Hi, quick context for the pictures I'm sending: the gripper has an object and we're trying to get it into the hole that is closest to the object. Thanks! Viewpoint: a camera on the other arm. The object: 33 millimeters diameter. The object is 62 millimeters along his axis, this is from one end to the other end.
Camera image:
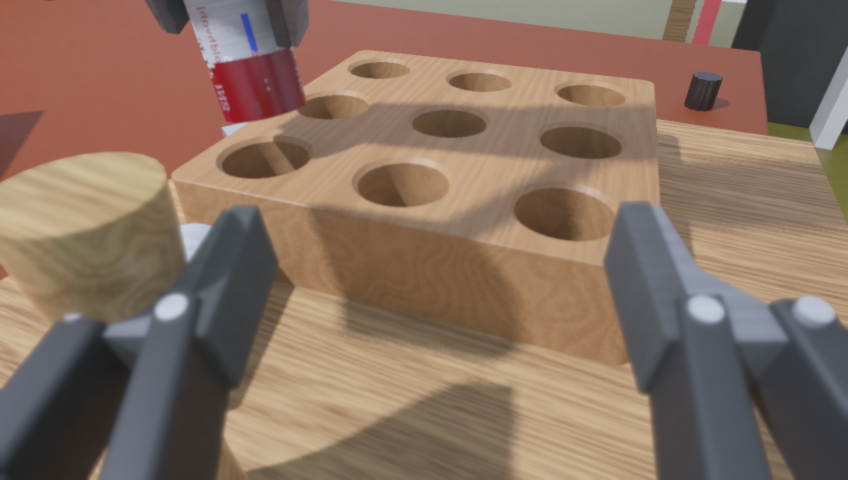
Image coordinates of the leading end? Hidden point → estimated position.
(266, 111)
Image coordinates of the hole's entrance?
(265, 155)
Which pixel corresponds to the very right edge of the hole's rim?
(308, 149)
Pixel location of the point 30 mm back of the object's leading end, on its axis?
(242, 32)
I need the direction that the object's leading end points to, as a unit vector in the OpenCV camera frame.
[0.16, 0.87, 0.46]
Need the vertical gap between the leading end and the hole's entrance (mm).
17.3 mm
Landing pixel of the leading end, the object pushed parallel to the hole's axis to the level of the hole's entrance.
(274, 150)
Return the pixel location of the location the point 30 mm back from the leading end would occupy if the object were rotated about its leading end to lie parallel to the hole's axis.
(252, 33)
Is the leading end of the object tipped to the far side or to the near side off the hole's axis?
near side
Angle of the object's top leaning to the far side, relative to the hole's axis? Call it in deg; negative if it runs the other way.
11
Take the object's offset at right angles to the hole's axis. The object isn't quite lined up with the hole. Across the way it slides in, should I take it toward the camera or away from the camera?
toward
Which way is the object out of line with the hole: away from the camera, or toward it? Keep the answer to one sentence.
It is out of line away from the camera.
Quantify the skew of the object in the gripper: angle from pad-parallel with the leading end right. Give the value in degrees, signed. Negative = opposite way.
15
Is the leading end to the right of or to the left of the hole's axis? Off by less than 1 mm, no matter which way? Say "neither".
right
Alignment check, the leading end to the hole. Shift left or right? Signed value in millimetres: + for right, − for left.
-3.7
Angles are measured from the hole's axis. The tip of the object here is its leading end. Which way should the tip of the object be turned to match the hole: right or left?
Left
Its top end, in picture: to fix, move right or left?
right
